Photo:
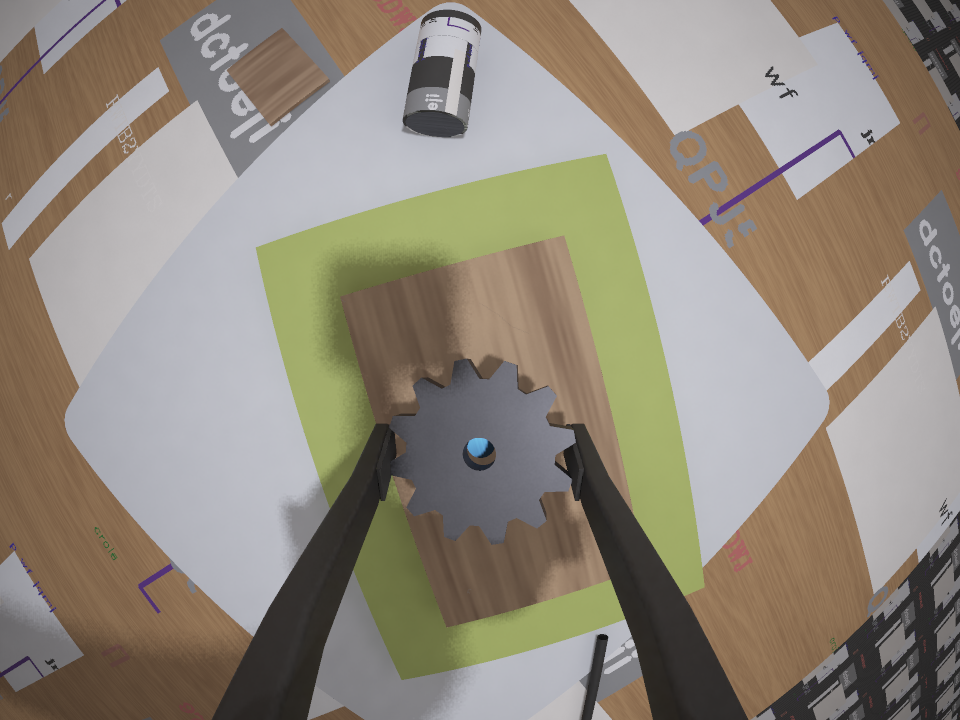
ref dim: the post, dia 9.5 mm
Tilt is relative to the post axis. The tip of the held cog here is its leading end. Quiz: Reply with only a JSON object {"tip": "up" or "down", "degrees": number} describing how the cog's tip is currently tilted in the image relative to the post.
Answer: {"tip": "down", "degrees": 3.7}
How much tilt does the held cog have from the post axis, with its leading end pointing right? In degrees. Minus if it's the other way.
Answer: 10.4
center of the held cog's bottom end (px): (482, 449)
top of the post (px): (481, 444)
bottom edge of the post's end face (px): (481, 457)
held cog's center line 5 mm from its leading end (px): (480, 452)
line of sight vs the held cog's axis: 11.2°
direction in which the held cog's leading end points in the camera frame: [0.12, 0.02, 0.99]
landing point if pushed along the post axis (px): (481, 444)
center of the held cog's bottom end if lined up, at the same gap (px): (482, 449)
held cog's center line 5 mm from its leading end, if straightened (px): (483, 453)
